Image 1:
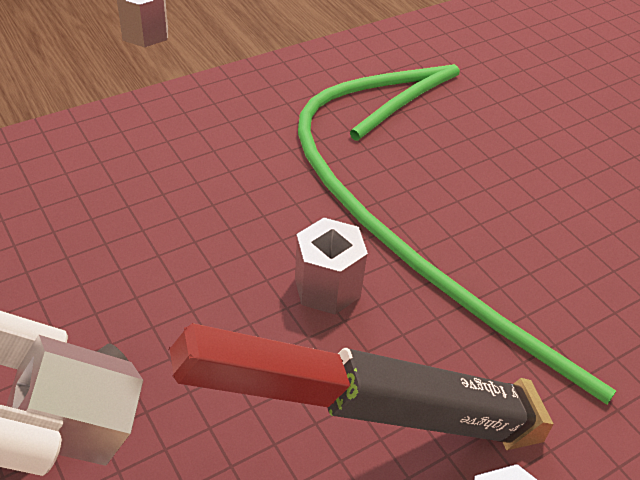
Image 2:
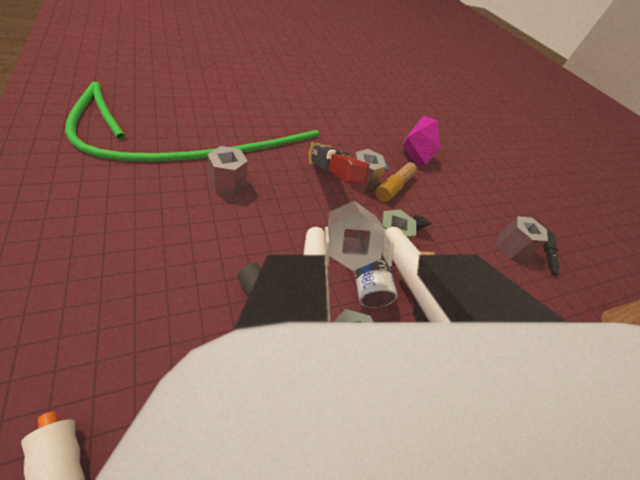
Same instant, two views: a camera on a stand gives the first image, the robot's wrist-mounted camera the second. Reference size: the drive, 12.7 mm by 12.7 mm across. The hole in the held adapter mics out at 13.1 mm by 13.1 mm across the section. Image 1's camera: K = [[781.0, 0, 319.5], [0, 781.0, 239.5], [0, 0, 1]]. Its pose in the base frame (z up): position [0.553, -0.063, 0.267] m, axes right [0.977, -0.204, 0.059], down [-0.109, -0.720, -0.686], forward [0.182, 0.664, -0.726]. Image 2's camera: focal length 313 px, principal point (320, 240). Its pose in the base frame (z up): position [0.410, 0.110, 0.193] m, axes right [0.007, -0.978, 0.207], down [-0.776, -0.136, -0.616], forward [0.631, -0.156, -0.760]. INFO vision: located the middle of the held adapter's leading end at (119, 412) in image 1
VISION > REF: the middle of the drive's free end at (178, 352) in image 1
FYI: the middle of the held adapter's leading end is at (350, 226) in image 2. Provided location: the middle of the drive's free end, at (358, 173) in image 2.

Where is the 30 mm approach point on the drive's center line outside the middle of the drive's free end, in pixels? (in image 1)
(74, 332)
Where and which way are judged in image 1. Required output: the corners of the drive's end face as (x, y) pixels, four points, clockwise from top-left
(185, 325), (190, 356), (172, 378), (167, 348)
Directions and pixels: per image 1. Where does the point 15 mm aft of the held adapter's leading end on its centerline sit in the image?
(71, 399)
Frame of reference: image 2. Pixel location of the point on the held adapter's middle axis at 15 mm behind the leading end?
(353, 234)
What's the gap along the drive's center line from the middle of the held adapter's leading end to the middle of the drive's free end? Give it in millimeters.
3.2 mm
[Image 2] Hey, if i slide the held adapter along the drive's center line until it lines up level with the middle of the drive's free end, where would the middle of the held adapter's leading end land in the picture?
(349, 225)
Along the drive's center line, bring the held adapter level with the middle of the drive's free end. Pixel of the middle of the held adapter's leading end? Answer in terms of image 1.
(130, 413)
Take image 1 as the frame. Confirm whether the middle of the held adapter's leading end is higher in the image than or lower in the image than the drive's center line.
lower
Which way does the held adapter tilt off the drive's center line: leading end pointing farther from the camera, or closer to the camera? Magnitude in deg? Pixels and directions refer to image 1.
5° closer
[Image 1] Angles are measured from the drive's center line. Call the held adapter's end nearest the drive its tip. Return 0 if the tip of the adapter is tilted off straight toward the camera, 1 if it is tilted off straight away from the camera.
0
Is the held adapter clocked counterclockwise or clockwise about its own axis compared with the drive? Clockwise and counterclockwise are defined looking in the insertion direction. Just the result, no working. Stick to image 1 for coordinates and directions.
counterclockwise
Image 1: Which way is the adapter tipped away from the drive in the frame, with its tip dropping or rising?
dropping
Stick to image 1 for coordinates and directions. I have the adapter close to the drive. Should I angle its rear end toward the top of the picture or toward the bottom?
Bottom
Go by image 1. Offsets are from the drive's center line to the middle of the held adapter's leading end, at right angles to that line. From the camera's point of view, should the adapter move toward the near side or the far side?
Toward the near side.
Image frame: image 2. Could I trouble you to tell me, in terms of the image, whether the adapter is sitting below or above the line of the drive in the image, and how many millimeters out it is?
Below, 30.2 mm
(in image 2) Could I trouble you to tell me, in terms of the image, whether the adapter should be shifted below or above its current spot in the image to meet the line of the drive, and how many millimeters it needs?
Above, 30.2 mm
